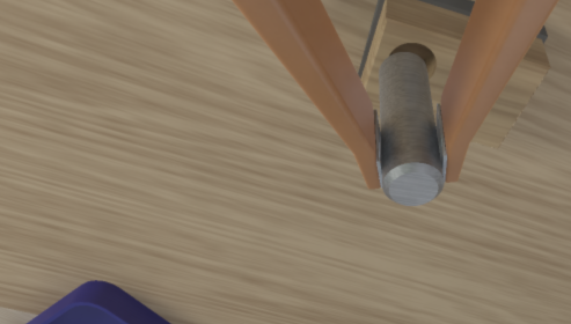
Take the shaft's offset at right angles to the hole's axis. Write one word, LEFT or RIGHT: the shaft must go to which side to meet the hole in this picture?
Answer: RIGHT
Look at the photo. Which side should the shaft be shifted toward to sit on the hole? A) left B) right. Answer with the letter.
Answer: B
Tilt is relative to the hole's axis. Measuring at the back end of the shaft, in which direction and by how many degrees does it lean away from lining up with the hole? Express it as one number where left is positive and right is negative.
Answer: -4°
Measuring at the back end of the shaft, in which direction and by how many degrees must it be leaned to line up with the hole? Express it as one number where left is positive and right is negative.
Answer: +4°
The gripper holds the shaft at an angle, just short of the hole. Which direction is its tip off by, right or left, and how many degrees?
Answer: Left, 4 degrees
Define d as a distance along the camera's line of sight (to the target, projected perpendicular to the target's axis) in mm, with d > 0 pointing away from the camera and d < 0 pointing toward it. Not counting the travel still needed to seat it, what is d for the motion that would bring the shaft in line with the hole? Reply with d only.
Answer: 2.0
